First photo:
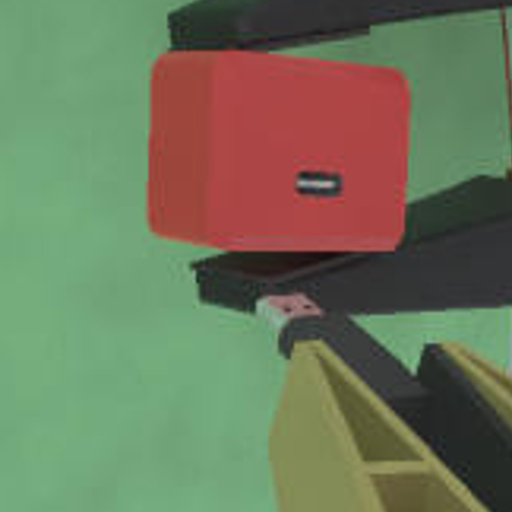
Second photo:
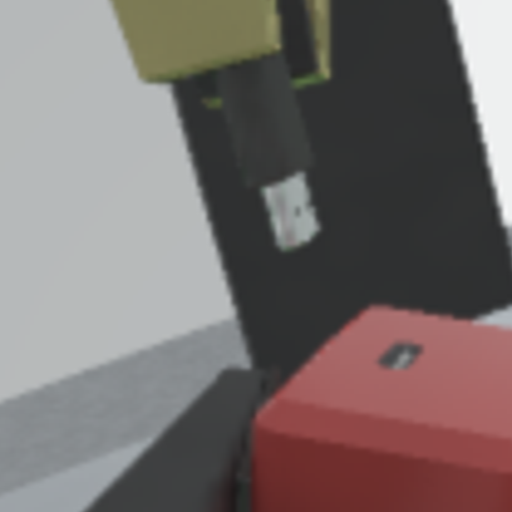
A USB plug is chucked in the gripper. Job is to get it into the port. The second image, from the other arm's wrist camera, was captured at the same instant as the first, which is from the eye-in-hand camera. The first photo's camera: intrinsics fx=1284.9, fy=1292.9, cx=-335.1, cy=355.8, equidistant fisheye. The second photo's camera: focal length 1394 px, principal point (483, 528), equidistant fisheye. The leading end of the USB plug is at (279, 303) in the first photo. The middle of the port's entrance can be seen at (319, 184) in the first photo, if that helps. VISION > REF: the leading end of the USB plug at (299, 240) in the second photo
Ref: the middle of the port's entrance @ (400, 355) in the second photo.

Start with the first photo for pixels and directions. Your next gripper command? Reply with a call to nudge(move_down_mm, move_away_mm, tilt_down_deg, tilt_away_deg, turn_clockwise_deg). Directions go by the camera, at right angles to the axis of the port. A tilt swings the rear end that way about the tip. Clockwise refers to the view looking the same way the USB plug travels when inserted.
nudge(-15.8, 10.2, -21, -4, 2)

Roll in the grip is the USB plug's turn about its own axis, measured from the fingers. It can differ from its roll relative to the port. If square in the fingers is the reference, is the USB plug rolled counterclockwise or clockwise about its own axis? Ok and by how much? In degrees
clockwise, 3°
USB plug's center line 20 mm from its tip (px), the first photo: (377, 391)
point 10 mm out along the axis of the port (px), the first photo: (370, 190)
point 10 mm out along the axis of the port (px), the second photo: (411, 254)
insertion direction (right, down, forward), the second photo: [-0.12, 0.90, 0.41]
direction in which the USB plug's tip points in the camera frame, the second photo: [0.24, 0.90, 0.36]
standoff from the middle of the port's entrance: 6.8 mm
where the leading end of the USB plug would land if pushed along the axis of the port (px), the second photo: (294, 302)
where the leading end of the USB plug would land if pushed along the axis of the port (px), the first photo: (246, 295)

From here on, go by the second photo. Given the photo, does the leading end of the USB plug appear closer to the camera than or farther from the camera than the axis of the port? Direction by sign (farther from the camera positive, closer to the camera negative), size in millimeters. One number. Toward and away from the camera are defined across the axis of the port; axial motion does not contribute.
15.1

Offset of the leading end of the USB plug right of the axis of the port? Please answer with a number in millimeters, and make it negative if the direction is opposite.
-11.2
